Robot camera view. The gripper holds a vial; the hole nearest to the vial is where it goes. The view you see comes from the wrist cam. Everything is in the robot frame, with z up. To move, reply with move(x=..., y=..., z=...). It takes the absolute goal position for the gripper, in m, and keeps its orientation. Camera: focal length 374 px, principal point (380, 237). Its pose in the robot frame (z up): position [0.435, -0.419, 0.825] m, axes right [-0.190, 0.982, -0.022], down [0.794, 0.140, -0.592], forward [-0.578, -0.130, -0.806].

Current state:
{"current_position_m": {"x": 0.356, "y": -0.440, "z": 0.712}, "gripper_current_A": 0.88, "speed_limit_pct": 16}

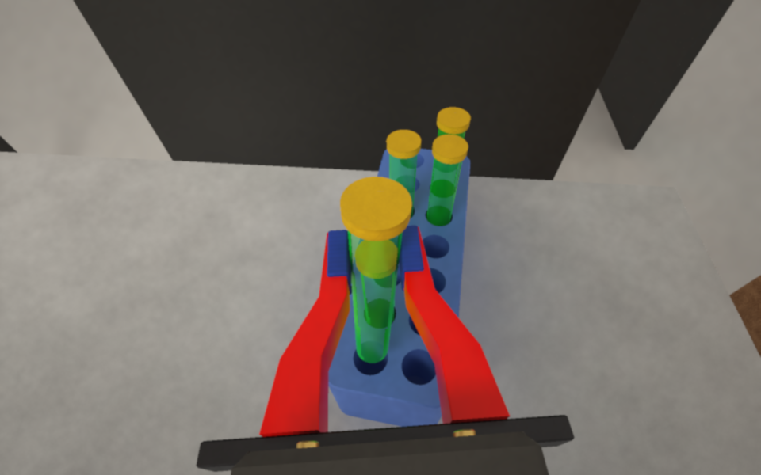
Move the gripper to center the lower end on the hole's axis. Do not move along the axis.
move(x=0.357, y=-0.441, z=0.712)

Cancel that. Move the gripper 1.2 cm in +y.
move(x=0.356, y=-0.428, z=0.712)
